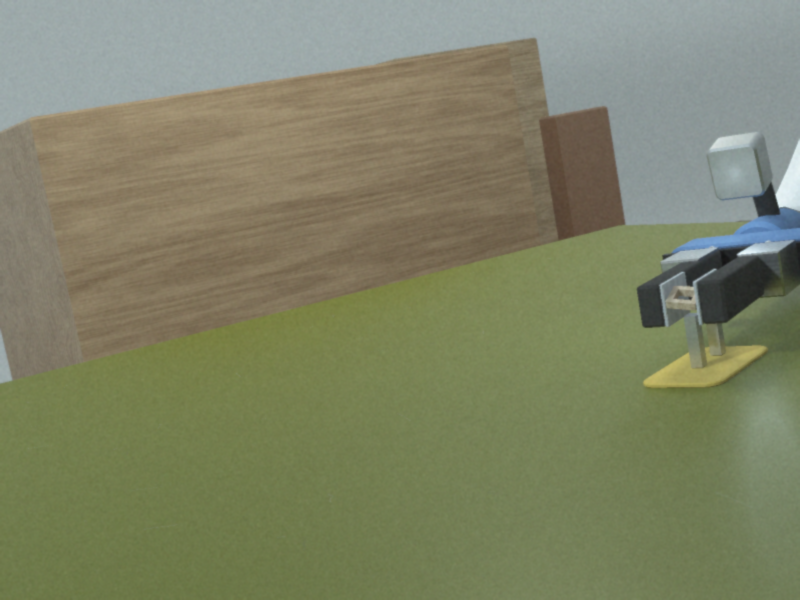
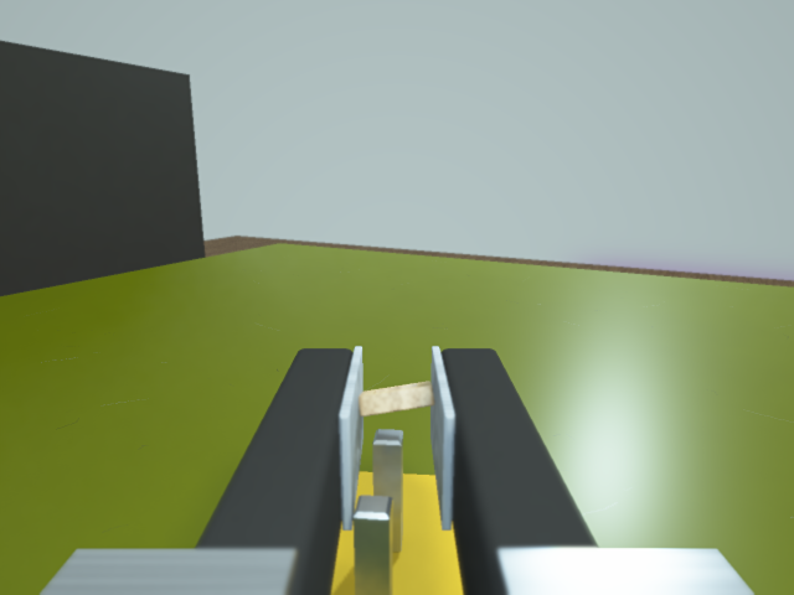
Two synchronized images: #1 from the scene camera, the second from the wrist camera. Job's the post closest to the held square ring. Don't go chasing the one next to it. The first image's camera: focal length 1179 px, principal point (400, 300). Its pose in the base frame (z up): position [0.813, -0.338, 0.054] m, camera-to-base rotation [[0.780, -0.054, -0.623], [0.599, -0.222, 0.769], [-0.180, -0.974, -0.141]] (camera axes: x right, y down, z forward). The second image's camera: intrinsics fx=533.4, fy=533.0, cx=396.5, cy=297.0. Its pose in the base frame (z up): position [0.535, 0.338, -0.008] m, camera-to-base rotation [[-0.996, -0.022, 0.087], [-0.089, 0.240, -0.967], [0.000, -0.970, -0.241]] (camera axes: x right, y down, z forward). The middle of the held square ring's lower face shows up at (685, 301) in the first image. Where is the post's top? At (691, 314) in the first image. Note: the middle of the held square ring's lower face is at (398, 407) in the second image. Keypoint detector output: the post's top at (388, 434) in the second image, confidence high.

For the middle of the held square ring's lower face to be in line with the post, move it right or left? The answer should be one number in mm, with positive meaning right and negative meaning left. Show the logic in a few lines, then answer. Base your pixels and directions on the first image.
Bottom at (685, 301), post at (691, 314)
Gap along the axis ≈ 6.9 mm
Pushed straight on, it lands at (687, 314)
Its miss has a component of 4.2 px left
Scale that way ≈ 1.96 px/mm
Offset = 4.2 / 1.96 = 2.1 mm
Answer: 2.1
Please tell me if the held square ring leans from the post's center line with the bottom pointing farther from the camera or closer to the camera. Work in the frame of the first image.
farther
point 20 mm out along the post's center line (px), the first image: (685, 276)
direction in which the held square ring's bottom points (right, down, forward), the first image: [0.21, 0.84, 0.49]
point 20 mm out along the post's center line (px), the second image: (388, 351)
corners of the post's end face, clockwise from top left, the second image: (378, 429), (400, 430), (398, 440), (376, 439)
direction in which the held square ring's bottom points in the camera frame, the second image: [0.16, 0.98, -0.10]
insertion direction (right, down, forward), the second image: [0.00, 0.97, 0.24]
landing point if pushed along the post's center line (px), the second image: (398, 435)
